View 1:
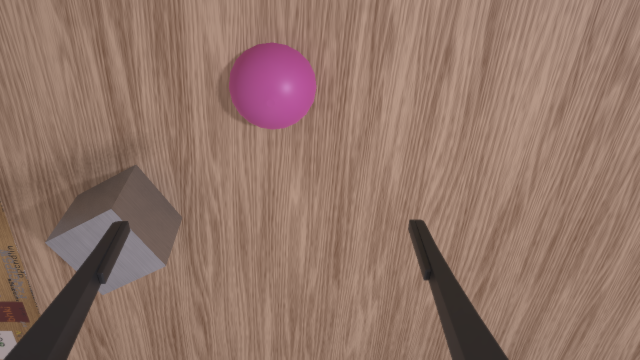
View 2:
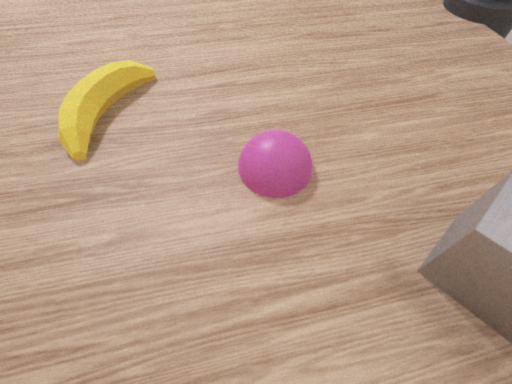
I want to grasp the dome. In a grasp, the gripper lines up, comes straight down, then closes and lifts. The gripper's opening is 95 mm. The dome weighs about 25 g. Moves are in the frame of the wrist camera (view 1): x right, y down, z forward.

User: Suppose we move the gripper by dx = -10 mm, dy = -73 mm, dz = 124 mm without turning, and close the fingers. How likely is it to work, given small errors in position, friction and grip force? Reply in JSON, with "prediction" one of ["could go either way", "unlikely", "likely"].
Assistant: {"prediction": "could go either way"}

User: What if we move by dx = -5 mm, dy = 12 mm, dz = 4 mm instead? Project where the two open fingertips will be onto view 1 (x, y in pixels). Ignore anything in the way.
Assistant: [118, 257] and [390, 255]

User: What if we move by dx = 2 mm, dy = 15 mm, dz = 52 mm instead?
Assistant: [180, 248] and [392, 246]
